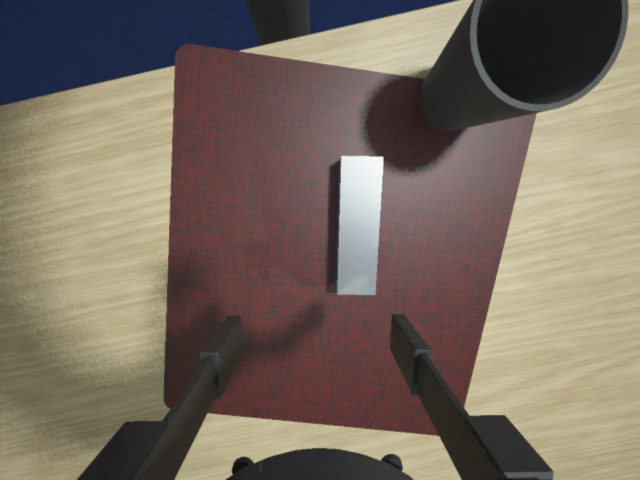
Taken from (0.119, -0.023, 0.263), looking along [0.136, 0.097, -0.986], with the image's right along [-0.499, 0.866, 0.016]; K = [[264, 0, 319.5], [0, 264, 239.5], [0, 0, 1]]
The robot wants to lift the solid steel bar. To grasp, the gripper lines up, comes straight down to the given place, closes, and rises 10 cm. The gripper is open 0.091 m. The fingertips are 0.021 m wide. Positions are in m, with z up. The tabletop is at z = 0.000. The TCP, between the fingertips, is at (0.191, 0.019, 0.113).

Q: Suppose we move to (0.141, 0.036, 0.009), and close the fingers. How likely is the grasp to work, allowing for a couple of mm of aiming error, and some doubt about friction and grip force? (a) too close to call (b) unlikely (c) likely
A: c

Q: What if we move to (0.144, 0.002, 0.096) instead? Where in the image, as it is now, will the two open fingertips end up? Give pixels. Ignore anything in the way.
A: (258, 249) and (399, 248)

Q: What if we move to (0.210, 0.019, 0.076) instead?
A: (244, 329) and (363, 327)

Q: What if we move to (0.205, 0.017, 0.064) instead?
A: (247, 315) and (361, 314)

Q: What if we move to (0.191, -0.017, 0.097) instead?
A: (199, 296) and (337, 295)
